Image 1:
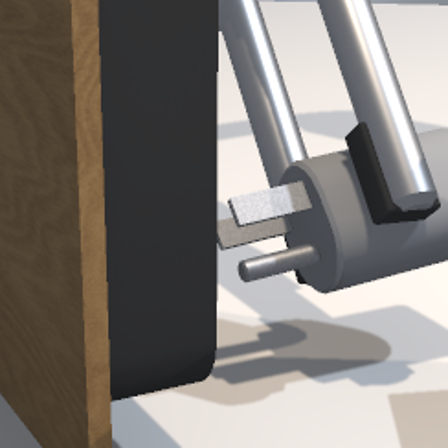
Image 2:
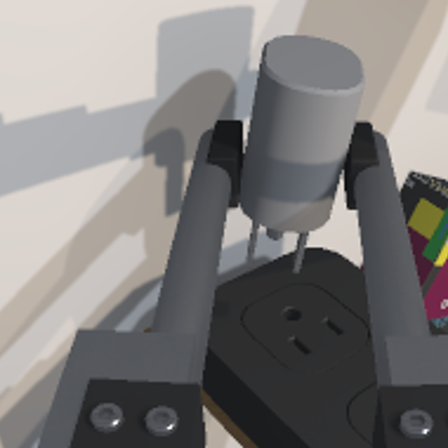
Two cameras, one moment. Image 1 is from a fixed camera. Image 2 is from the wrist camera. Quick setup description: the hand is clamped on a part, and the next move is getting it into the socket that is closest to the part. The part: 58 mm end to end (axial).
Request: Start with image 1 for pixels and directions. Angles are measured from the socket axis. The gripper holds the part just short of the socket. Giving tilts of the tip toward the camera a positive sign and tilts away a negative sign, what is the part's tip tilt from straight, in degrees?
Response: -4°
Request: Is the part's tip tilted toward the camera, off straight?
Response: No.
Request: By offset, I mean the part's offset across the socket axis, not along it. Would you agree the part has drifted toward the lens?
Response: No
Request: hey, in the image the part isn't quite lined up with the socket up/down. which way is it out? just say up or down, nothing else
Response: down
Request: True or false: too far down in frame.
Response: True
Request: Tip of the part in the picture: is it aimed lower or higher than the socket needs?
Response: lower
